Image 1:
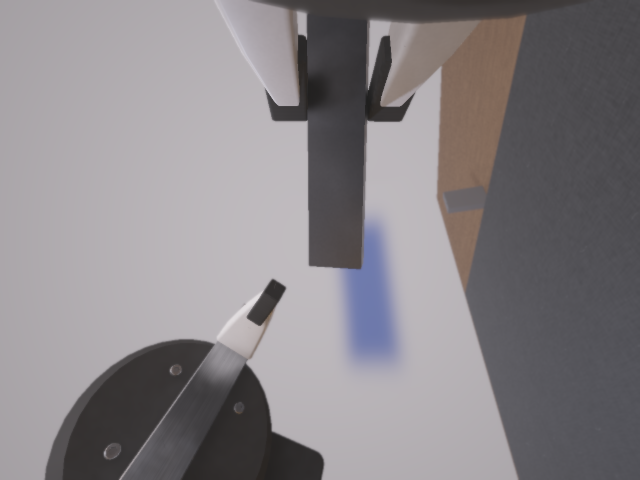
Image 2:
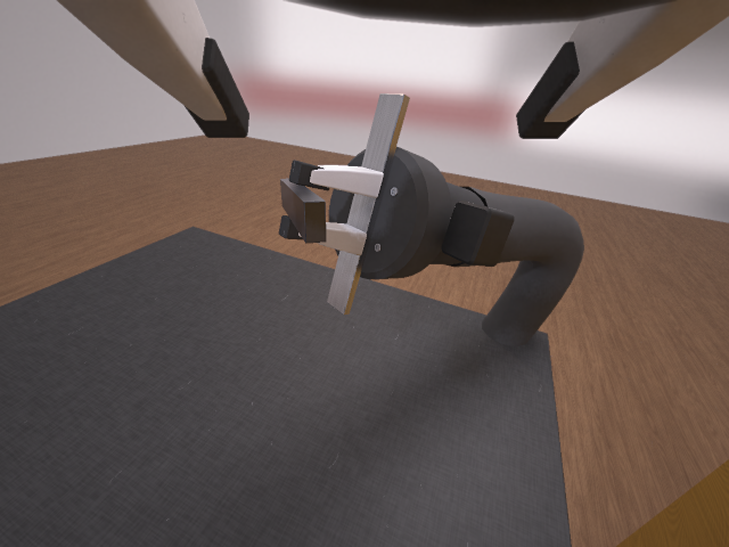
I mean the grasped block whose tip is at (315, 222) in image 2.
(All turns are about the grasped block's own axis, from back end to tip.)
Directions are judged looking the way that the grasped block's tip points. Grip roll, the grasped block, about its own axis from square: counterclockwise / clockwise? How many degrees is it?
clockwise, 15.0 degrees
